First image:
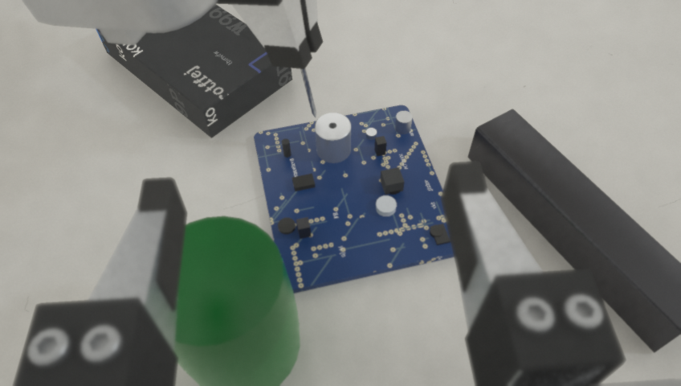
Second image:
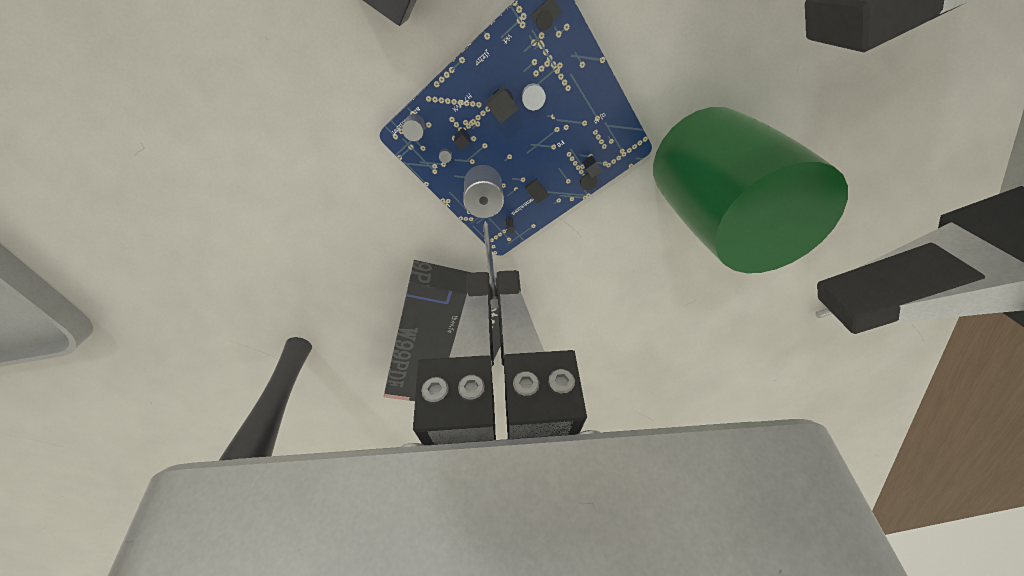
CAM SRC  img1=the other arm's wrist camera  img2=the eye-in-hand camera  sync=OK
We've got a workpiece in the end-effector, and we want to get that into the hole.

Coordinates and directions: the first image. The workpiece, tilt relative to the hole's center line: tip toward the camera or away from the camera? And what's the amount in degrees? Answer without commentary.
1 deg toward
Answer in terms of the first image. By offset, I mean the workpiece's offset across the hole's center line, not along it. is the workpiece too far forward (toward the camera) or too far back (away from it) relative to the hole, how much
too far back, 3.3 mm
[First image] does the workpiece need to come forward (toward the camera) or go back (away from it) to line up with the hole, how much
forward, 3.3 mm
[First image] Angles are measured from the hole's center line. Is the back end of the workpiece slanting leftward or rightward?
It slants leftward.
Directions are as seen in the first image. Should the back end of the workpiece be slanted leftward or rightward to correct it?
It should be slanted rightward.
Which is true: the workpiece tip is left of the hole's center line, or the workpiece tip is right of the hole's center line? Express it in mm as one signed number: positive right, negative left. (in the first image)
-6.8
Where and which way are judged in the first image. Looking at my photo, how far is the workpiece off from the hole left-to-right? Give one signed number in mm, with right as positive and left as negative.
-6.8 mm
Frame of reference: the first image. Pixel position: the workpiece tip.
(315, 117)
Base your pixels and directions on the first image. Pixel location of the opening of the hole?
(332, 125)
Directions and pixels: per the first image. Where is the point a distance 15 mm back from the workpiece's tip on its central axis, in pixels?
(308, 90)
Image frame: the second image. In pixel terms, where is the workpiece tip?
(485, 221)
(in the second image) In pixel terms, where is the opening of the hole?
(483, 200)
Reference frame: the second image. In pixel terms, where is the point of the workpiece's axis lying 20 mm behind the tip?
(489, 256)
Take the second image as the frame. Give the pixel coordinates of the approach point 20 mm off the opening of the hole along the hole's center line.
(484, 229)
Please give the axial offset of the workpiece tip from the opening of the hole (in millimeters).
1.6
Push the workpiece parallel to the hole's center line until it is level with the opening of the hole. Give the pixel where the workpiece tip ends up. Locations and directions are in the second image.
(485, 219)
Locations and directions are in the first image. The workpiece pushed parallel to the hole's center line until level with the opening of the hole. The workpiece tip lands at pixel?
(315, 120)
